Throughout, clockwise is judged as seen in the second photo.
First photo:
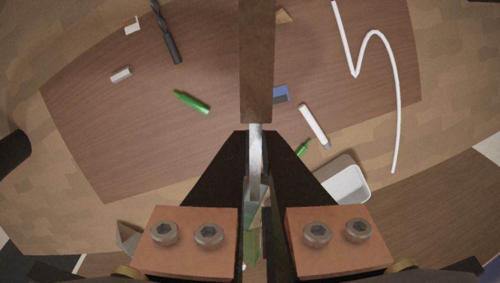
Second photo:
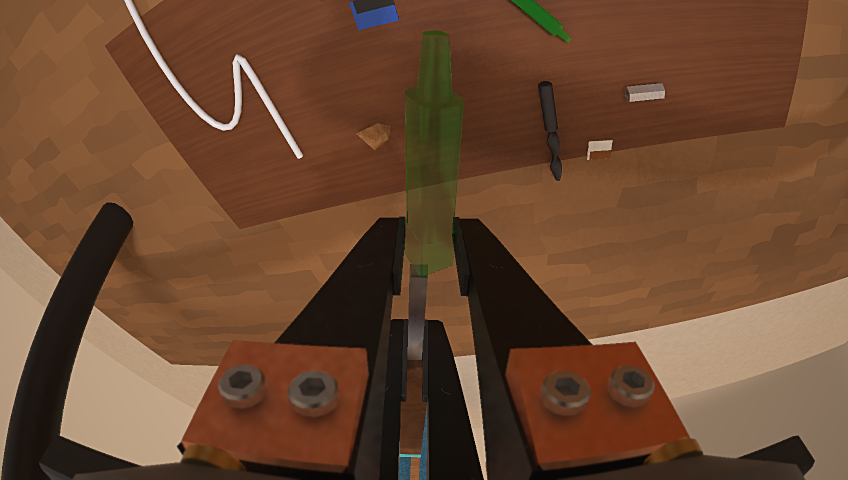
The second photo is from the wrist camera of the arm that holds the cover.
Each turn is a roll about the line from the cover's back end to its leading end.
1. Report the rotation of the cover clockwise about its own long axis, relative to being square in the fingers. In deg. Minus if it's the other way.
-28

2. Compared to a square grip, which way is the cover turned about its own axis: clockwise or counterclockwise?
counterclockwise

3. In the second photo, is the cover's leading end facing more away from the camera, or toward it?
away
